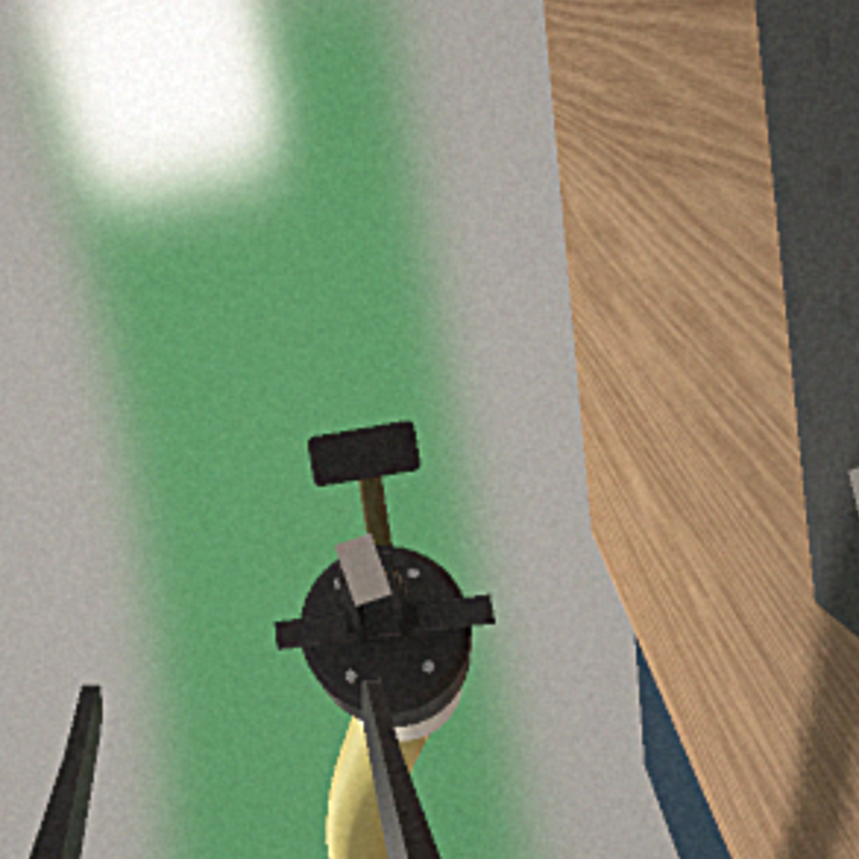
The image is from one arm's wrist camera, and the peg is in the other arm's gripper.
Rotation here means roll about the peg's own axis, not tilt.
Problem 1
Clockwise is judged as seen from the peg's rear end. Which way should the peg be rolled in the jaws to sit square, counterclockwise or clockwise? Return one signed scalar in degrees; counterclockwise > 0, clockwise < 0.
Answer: 11
